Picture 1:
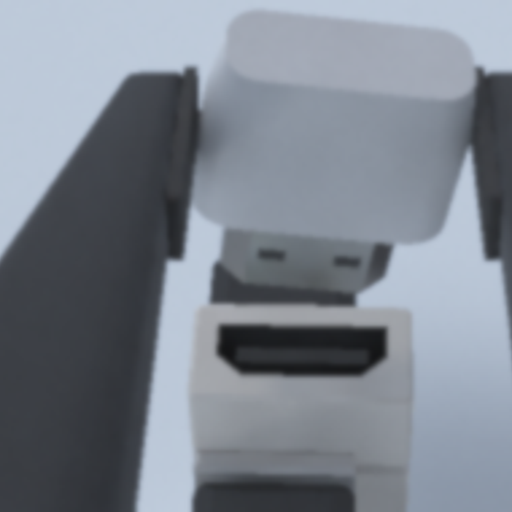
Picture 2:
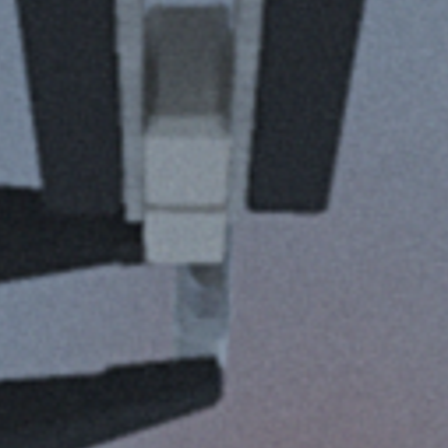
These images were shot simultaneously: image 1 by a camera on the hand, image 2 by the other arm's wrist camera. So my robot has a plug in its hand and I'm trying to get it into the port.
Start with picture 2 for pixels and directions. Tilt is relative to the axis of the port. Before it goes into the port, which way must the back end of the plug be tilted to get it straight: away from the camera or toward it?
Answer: The back end must be tilted 8.5° toward the camera.
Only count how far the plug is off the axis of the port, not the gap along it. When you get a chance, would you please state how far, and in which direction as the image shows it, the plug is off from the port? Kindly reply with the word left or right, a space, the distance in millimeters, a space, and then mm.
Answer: right 2.6 mm
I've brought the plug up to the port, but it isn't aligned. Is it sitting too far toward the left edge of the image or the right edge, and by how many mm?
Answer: The right edge, 2.6 mm
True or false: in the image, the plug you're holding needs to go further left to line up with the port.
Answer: True
